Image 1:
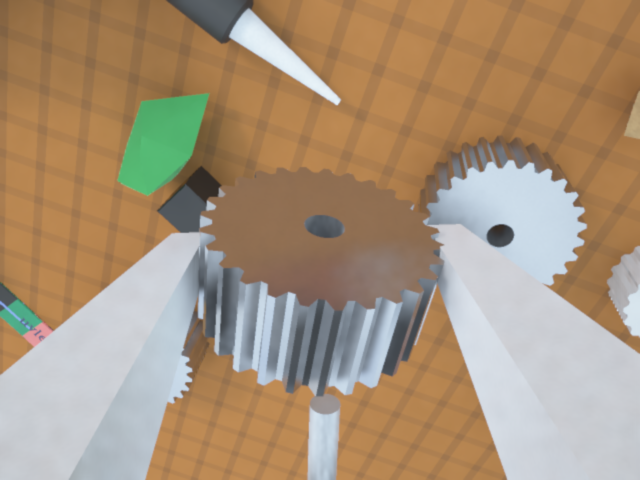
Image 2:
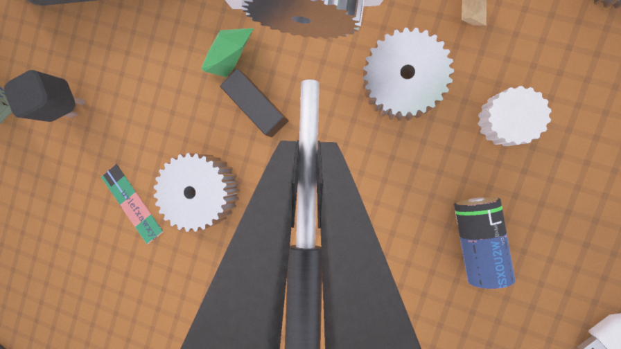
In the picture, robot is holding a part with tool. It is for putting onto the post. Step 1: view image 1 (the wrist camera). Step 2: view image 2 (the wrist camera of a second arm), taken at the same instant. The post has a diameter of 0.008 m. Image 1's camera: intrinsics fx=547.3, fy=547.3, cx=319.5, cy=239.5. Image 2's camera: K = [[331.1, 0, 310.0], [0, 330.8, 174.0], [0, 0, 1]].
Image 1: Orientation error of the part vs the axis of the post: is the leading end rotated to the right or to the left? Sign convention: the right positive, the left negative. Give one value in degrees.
-7
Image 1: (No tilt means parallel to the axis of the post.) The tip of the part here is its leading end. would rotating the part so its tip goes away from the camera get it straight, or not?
no
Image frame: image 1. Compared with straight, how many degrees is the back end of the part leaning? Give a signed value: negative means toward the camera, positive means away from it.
-11°
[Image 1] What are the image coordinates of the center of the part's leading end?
(309, 307)
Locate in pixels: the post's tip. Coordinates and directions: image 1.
(325, 403)
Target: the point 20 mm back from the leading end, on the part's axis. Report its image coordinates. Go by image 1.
(322, 239)
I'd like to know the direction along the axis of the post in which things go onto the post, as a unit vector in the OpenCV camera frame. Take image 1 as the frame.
[-0.03, 0.91, 0.40]
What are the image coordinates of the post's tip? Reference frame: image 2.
(310, 83)
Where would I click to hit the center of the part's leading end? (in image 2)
(301, 19)
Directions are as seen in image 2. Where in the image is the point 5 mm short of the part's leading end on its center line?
(303, 8)
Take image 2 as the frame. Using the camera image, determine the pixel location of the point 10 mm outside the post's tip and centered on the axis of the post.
(310, 60)
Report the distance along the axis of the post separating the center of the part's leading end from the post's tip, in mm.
28.8 mm
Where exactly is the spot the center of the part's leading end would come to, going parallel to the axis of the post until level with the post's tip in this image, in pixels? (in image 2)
(299, 83)
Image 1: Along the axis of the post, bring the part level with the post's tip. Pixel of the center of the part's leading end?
(307, 402)
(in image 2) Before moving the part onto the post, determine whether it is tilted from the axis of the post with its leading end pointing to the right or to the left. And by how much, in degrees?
left, 6°
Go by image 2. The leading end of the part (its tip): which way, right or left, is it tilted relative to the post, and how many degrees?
Left, 6°
